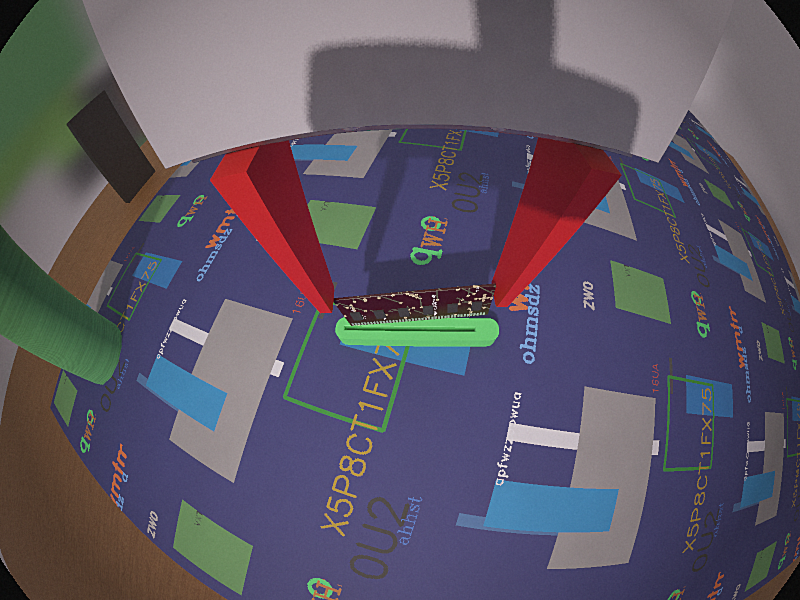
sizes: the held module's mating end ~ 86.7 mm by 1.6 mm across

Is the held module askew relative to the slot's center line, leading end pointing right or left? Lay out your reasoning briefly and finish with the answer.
Leading end at (418, 319)
30 mm back along its center line: (414, 296)
If it were straight, that would be at (418, 296)
The difference has a component of 4.4 px left
At about 1.89 px/mm, that's 4.4 / 1.89 = 2.3 mm
Its top leans asin(2.3 / 30) = 4° that way, so its leading end points right
Answer: Right
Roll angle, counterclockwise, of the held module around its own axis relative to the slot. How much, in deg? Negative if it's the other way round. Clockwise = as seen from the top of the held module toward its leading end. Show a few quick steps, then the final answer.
Across its leading end, its midline runs from (354, 324) to (484, 313)
Matched to the slot, that would run from (354, 320) to (484, 317)
So it's rolled about 4° counterclockwise
Answer: 4
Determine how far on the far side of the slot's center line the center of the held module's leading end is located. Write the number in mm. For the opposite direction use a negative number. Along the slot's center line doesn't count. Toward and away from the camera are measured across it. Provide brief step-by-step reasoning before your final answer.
Leading end at (418, 319), slot at (409, 328)
Gap along the axis ≈ 12.7 mm
Pushed straight in, it lands at (418, 327)
Its miss has a component of 0.9 px away from the camera
Scale that way ≈ 1.4 px/mm
Offset = 0.9 / 1.4 = 0.6 mm
Answer: 0.6
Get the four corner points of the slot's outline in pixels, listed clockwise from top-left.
(345, 325), (474, 326), (474, 331), (345, 329)
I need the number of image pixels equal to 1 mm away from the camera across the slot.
1.4
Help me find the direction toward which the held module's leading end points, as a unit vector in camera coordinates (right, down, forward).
[0.13, 0.44, 0.89]
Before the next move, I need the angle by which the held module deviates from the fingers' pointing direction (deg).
7°
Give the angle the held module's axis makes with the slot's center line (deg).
5°
